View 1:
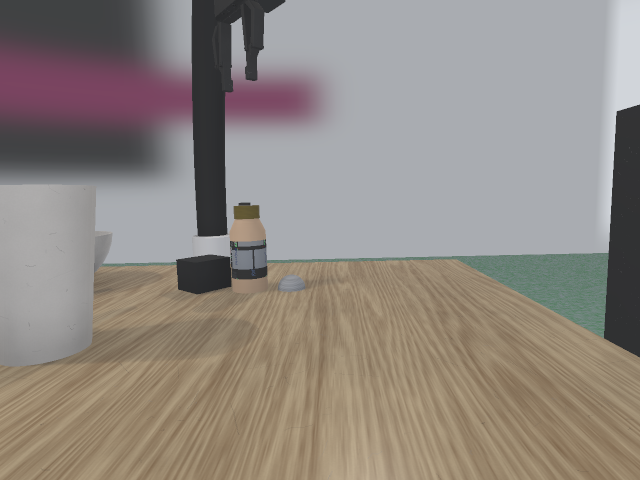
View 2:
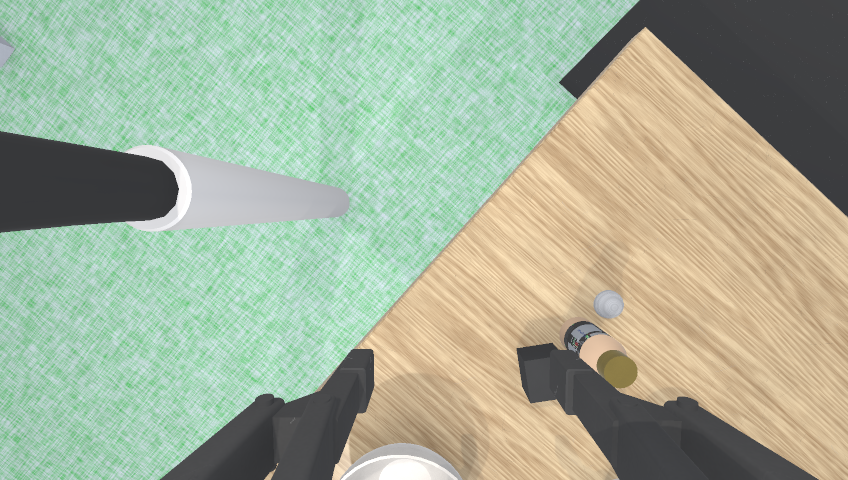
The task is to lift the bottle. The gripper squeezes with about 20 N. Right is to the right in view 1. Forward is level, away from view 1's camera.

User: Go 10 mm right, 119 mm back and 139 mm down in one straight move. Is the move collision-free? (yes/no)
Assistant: yes
